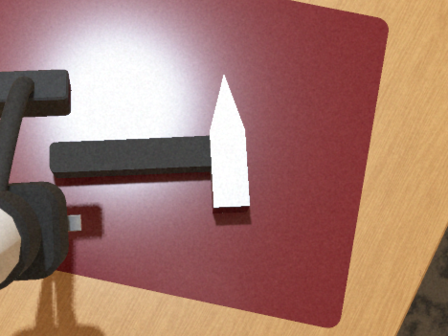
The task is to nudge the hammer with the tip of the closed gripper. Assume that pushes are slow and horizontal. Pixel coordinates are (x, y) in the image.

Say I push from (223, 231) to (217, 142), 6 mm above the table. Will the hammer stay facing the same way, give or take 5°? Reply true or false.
true
